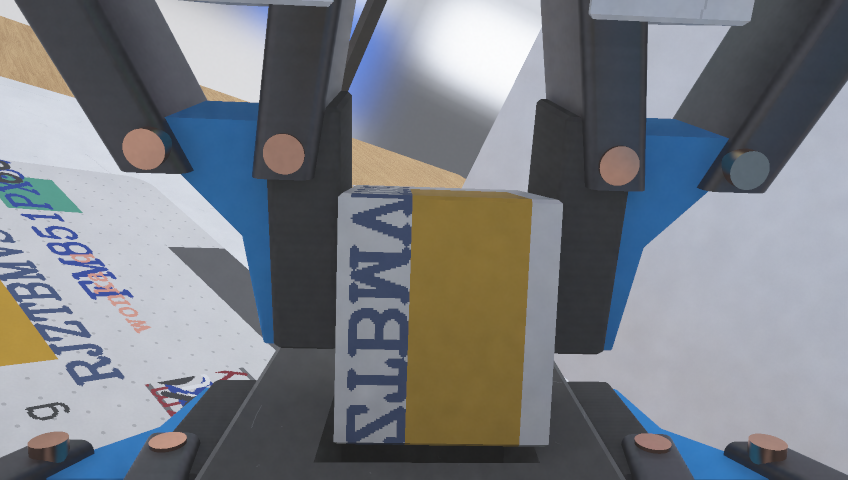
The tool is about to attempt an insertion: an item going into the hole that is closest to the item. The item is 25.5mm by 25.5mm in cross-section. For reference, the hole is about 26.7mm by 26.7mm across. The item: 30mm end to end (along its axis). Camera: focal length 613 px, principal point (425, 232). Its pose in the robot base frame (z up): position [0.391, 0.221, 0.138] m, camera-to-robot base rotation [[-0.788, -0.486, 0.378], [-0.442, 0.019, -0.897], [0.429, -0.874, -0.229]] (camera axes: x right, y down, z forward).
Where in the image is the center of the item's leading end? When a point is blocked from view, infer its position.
(435, 404)

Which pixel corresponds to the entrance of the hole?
(425, 411)

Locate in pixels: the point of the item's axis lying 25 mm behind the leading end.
(442, 225)

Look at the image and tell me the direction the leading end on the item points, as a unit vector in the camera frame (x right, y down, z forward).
[-0.03, 0.99, 0.11]

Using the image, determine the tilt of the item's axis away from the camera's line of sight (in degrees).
68°

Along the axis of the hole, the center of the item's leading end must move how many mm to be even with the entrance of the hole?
1.1 mm

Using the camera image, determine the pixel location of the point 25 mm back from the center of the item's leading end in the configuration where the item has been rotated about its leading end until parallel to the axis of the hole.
(438, 226)

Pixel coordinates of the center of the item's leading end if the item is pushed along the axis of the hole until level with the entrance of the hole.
(435, 412)

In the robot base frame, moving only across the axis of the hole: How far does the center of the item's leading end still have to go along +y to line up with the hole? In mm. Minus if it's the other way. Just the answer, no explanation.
+0.5

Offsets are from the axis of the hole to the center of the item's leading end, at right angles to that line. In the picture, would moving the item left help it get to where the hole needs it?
Yes

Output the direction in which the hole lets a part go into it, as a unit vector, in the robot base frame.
[-0.41, -0.13, -0.91]

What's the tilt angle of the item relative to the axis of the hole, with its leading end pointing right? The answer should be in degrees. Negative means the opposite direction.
-1

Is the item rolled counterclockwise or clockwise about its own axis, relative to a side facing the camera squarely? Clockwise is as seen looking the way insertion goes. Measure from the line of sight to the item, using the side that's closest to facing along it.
counterclockwise

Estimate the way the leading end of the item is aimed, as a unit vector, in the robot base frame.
[-0.41, -0.07, -0.91]

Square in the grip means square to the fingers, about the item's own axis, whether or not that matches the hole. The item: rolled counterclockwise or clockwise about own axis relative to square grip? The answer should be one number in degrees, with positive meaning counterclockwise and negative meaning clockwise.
0

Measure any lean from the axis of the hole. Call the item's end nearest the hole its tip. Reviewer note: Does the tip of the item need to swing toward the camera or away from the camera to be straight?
The tip needs to swing 3° away from the camera.

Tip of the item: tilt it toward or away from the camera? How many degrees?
Away, 3°
